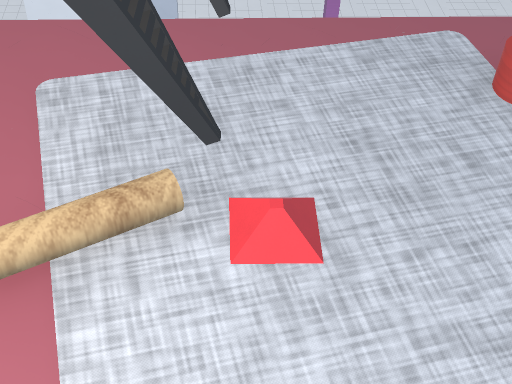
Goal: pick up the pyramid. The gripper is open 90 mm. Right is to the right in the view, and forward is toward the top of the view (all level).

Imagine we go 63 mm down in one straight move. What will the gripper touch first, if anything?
The table
